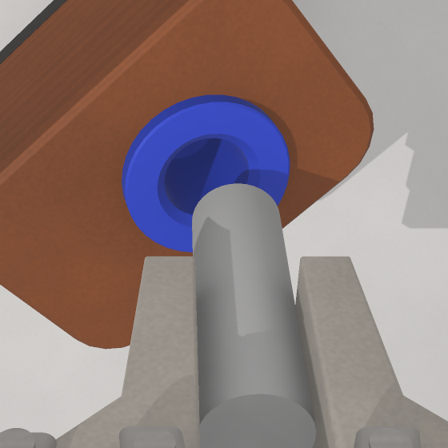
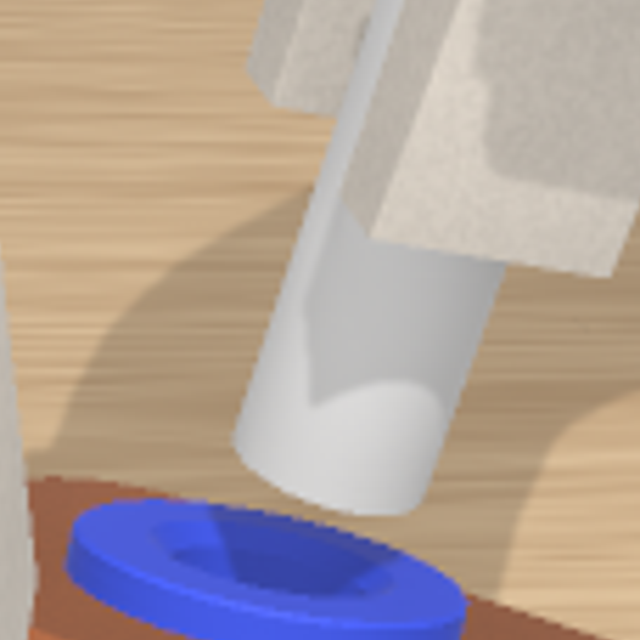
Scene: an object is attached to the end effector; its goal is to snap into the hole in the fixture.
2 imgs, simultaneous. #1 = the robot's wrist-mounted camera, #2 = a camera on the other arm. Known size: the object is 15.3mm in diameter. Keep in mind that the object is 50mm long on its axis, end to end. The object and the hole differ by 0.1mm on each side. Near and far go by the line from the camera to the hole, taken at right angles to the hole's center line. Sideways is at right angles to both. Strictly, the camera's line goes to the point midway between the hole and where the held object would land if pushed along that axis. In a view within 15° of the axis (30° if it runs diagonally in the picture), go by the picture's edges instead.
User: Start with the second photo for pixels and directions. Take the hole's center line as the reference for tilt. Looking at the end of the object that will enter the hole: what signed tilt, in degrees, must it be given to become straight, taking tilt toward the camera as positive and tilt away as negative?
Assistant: 12°
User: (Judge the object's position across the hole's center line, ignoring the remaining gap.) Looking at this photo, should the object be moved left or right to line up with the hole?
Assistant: It should be moved left.
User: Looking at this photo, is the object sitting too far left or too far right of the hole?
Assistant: It's sitting too far right.
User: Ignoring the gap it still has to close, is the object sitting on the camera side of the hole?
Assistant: No
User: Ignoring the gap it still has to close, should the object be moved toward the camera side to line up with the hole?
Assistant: Yes
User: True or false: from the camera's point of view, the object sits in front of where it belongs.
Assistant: False
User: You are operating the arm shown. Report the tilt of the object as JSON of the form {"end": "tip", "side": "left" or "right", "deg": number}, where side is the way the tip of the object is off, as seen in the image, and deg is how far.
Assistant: {"end": "tip", "side": "left", "deg": 6}
